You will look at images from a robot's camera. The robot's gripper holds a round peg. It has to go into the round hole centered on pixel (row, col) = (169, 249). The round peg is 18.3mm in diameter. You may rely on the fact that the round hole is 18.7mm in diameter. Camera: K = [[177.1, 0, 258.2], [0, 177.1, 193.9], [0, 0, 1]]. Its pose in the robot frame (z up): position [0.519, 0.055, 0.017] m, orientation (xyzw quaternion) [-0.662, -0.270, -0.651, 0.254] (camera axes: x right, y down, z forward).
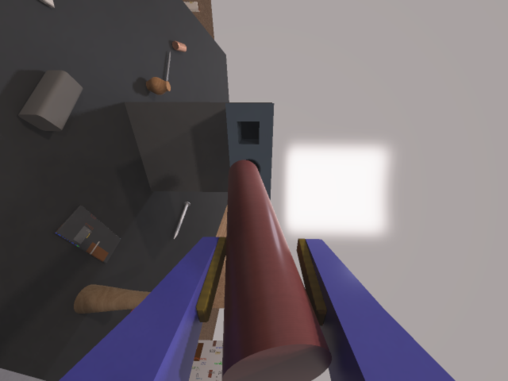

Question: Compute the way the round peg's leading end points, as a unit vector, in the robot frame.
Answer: [0.32, 0.93, -0.16]
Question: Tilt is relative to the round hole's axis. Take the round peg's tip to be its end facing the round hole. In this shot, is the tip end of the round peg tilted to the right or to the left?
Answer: It's tilted to the left.
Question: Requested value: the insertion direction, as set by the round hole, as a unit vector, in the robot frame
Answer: [0.33, 0.94, 0.00]
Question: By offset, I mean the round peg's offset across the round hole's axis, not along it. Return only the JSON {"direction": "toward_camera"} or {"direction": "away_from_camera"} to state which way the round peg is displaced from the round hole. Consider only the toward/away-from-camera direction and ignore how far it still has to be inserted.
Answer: {"direction": "toward_camera"}
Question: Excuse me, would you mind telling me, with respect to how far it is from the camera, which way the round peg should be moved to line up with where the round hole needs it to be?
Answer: Farther from the camera
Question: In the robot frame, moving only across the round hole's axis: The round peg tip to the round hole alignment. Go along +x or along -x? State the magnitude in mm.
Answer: 15 mm +x
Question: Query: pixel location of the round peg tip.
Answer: (243, 174)
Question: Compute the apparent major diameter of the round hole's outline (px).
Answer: 20
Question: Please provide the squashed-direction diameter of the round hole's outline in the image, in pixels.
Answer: 19
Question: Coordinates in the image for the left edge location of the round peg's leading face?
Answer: (228, 171)
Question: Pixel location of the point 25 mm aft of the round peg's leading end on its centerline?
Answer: (246, 193)
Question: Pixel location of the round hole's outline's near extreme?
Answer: (251, 160)
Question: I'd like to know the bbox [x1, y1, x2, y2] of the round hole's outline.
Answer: [239, 159, 259, 178]
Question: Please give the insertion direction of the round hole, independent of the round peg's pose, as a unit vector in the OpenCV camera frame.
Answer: [0.03, -0.46, 0.89]
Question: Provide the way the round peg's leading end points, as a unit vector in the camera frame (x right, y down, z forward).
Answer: [-0.14, -0.46, 0.88]
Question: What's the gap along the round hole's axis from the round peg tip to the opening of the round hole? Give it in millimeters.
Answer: Unclear at this size: probably 49 to 67 mm. A closer look would settle it.
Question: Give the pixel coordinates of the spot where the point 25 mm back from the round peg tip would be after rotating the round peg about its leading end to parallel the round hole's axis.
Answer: (238, 192)
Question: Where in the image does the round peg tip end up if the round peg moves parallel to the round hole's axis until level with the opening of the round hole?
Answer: (250, 152)
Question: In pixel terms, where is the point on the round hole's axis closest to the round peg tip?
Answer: (242, 198)
